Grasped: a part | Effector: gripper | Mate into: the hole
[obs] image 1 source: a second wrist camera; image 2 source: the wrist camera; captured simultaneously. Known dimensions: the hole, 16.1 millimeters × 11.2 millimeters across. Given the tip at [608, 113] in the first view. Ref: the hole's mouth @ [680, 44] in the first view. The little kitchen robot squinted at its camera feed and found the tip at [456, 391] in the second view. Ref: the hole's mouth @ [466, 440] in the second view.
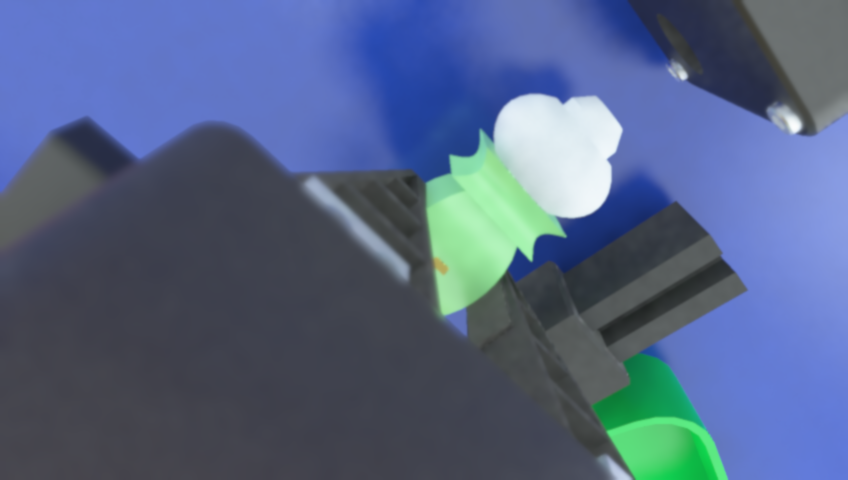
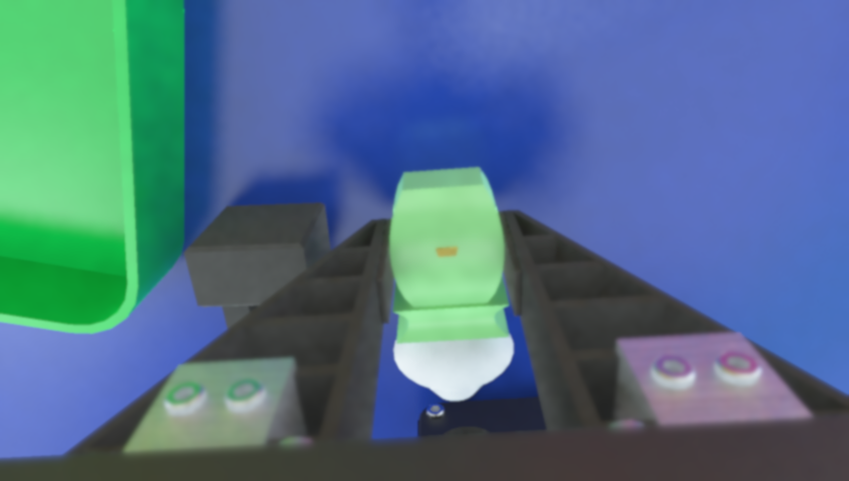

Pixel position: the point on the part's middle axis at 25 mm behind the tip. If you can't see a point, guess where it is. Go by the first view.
[518, 185]

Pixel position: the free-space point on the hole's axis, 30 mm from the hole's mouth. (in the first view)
[561, 139]

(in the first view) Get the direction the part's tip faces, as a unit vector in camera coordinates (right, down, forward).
[0.74, -0.60, -0.31]

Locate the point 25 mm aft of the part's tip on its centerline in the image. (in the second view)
[451, 319]

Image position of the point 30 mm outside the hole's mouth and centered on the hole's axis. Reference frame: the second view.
[461, 359]

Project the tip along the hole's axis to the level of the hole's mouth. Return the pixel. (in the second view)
[459, 440]

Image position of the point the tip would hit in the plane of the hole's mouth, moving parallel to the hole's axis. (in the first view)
[685, 52]

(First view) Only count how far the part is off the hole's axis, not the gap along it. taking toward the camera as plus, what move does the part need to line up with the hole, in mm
+1 mm

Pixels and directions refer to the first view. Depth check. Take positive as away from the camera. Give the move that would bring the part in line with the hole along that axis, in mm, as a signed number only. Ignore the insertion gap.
-1

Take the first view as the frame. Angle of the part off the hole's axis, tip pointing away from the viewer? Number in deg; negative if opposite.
1.2

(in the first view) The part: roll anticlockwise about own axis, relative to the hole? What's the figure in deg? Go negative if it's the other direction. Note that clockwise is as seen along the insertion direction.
0.0
